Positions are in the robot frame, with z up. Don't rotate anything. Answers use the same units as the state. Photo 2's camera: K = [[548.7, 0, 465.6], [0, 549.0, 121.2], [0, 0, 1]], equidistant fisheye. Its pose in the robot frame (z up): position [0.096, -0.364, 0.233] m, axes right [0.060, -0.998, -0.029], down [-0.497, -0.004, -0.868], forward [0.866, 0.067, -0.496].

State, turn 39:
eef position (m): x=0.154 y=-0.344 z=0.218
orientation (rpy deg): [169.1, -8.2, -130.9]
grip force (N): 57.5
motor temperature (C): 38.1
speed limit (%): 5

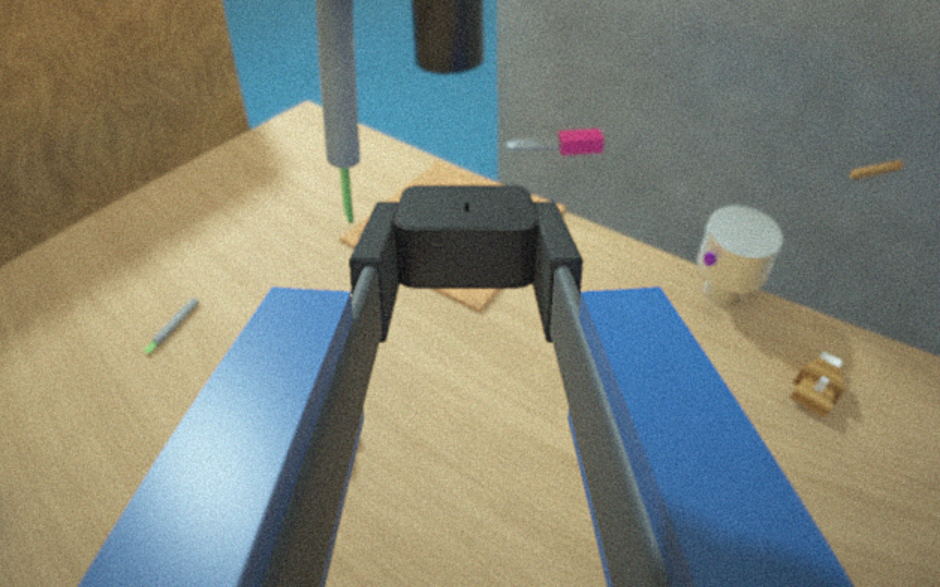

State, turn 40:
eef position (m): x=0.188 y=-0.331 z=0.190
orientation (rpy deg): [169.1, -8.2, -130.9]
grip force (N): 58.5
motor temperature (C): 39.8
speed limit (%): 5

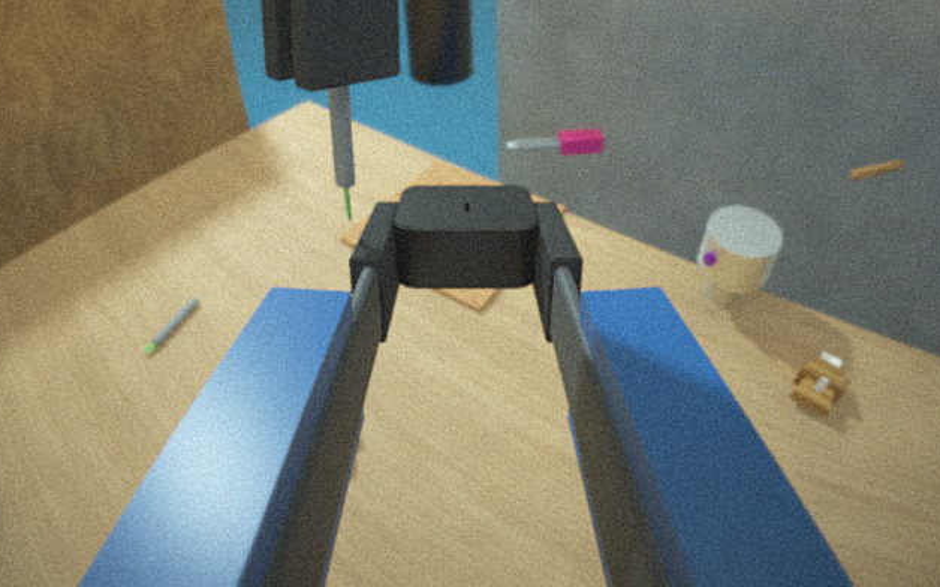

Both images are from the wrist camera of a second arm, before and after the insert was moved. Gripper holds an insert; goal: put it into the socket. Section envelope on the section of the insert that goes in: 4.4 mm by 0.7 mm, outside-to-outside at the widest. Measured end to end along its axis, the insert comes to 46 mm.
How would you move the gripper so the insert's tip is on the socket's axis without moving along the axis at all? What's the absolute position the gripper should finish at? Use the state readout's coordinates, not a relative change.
x=0.203 y=-0.355 z=0.186
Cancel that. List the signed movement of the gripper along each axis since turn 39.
x=0.034 y=0.013 z=-0.028
